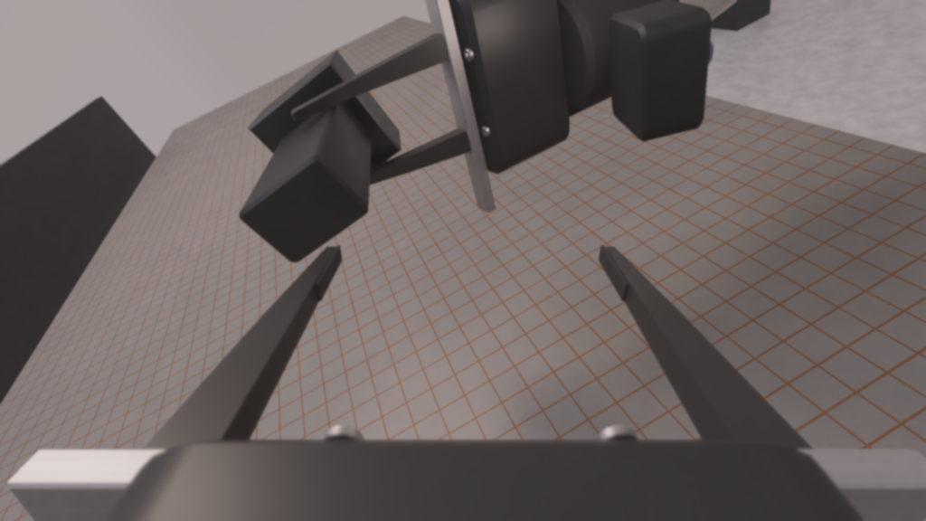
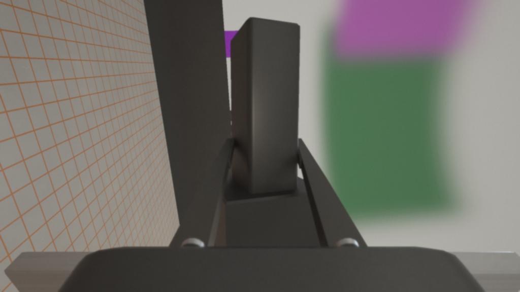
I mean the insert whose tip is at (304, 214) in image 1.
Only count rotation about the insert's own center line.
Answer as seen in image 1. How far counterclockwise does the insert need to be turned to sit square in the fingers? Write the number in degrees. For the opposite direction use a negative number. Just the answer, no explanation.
-20
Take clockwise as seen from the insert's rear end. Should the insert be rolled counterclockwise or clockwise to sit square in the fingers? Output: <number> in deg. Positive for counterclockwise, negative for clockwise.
+20
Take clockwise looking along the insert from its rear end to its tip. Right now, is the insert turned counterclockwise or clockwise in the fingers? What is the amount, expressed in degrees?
clockwise, 20°
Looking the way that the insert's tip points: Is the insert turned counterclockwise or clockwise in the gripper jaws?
clockwise
